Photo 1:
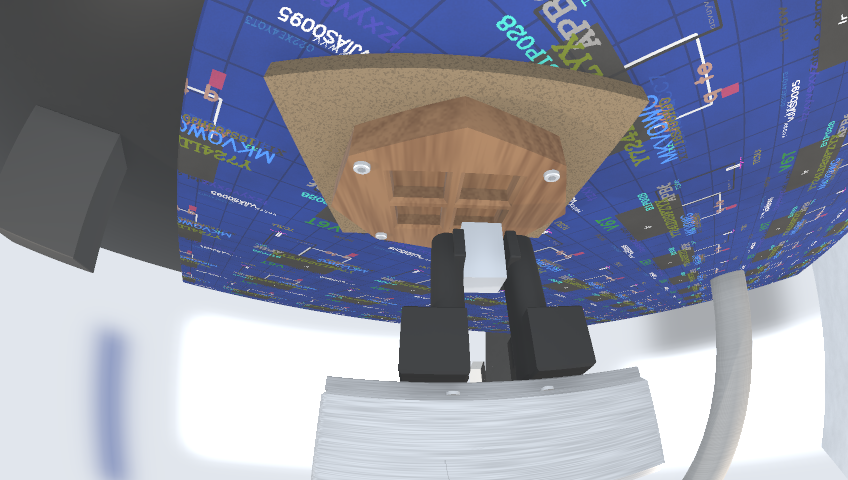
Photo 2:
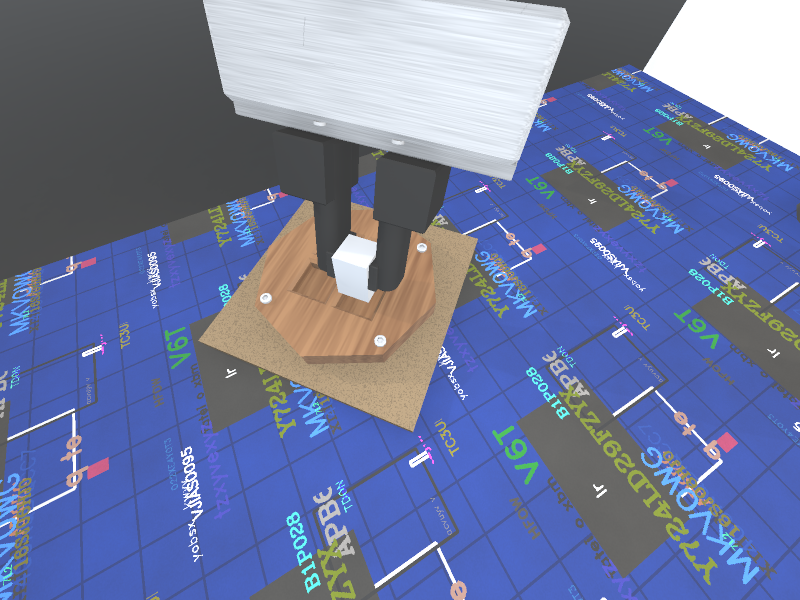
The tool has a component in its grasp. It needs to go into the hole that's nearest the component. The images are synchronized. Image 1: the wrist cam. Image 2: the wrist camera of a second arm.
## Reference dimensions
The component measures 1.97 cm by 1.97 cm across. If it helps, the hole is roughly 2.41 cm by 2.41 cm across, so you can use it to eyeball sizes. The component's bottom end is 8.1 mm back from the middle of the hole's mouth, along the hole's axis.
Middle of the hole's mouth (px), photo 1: (477, 220)
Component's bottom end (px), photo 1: (478, 232)
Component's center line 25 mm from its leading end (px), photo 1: (481, 277)
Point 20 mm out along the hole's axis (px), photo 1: (478, 256)
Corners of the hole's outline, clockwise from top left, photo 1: (457, 209), (504, 211), (494, 229), (453, 228)
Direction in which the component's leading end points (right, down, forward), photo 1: [0.01, -0.86, 0.51]
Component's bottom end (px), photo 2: (360, 285)
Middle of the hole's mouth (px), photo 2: (360, 295)
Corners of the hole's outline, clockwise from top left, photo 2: (351, 274), (385, 285), (370, 317), (334, 304)
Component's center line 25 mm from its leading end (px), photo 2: (357, 256)
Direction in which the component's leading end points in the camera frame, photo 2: [-0.05, 0.59, 0.80]
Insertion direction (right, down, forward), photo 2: [0.00, 0.48, 0.88]
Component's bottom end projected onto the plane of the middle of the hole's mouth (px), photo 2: (362, 292)
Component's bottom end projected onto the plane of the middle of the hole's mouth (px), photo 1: (478, 218)

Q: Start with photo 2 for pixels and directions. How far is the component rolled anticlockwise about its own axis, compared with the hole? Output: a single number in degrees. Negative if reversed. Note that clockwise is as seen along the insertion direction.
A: 0

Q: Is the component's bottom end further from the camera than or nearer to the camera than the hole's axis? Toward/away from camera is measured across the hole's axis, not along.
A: Further

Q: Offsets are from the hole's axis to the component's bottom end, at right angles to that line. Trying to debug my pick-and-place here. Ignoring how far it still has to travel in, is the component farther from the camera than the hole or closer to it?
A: Farther

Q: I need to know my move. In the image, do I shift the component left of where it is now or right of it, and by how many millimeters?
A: Left of it, 1.3 mm

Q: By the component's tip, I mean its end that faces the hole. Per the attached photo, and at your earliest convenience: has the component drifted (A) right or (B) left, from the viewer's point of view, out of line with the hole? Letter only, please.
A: A

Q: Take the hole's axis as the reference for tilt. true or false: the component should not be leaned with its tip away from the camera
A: false

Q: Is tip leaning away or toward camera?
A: toward

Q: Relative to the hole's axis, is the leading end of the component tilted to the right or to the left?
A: Left
